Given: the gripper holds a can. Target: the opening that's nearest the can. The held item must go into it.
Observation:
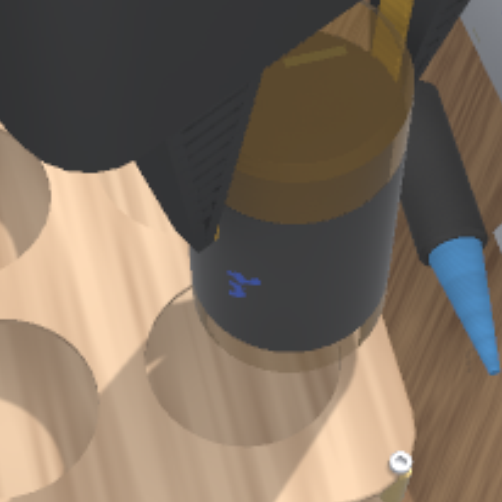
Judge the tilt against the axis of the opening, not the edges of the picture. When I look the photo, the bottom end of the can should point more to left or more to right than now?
left
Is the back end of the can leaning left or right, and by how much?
Left, 3°
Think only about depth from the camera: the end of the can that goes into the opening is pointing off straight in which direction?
Away from the camera
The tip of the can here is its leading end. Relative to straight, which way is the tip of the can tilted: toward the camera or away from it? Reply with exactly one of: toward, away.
away
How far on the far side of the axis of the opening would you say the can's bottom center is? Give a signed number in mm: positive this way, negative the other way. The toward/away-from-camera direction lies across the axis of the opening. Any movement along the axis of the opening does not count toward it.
11.1
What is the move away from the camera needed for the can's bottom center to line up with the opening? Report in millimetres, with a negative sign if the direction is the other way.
-11.1
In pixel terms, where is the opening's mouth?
(243, 357)
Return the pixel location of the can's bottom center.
(288, 289)
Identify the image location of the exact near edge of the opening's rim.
(233, 446)
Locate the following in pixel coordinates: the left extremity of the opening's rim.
(146, 347)
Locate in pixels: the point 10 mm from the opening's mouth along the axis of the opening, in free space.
(245, 333)
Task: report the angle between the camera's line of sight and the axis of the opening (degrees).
27°
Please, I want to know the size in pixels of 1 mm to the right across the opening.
5.1
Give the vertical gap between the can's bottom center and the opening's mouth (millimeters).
9.0 mm
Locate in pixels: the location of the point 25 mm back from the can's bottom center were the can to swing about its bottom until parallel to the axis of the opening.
(297, 221)
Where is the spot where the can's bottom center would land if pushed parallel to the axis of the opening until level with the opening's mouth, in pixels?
(285, 312)
